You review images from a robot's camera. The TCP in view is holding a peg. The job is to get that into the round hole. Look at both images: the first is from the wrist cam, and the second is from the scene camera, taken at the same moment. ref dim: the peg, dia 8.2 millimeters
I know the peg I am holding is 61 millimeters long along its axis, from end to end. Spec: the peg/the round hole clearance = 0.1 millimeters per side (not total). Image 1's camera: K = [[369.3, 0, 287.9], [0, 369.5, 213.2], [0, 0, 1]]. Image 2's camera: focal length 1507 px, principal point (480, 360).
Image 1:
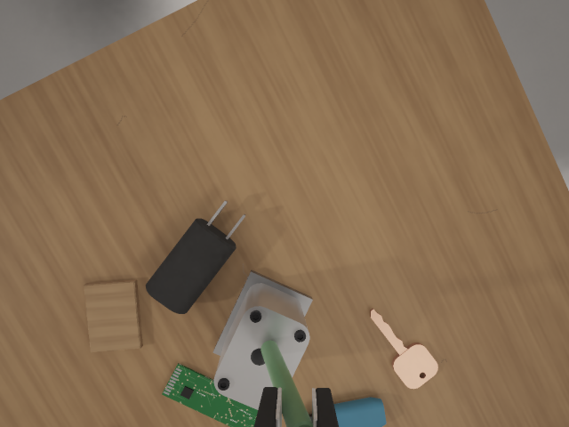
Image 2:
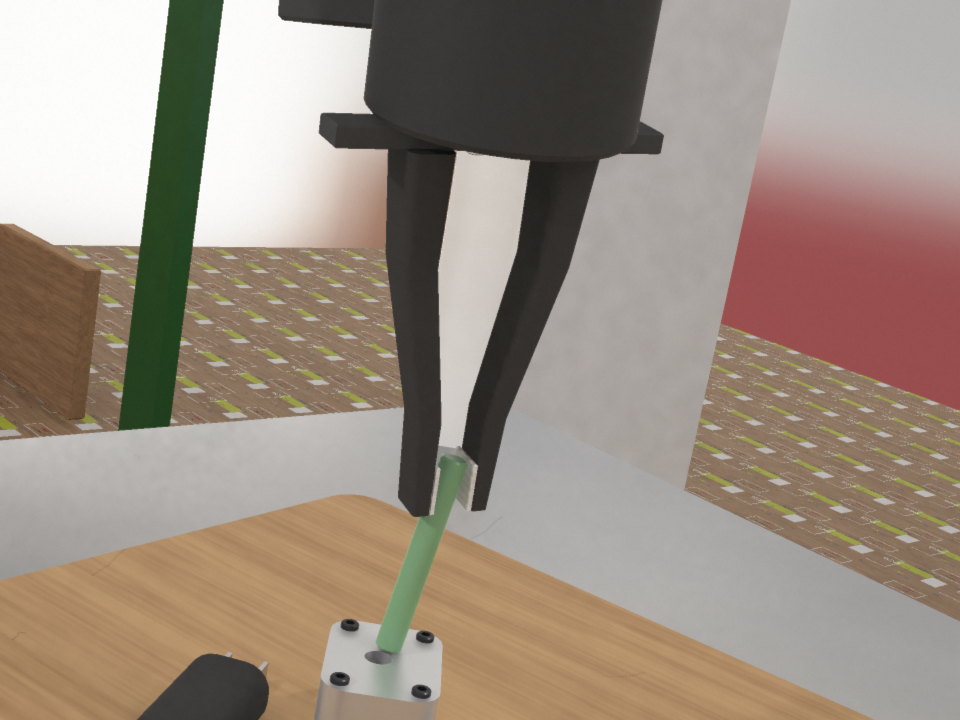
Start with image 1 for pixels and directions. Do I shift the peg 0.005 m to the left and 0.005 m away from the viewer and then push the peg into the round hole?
No. Tilt the peg's tail end 10° to the left, pivoting on its tip. Then make that move, and slide it straight in.
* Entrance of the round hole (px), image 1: (259, 356)
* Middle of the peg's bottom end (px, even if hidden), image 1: (269, 348)
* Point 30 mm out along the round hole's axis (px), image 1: (257, 391)
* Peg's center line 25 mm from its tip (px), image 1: (279, 375)
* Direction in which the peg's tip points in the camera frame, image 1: [-0.22, -0.09, 0.97]
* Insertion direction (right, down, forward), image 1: [-0.06, -0.07, 1.00]
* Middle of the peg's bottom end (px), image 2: (387, 647)
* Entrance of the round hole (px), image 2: (378, 657)
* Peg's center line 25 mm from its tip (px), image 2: (414, 571)
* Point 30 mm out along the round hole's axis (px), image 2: (394, 563)
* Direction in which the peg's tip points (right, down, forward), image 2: [-0.33, 0.93, 0.19]
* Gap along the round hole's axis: 0.001 m
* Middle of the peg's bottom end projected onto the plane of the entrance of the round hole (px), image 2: (387, 649)
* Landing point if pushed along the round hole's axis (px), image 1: (269, 347)
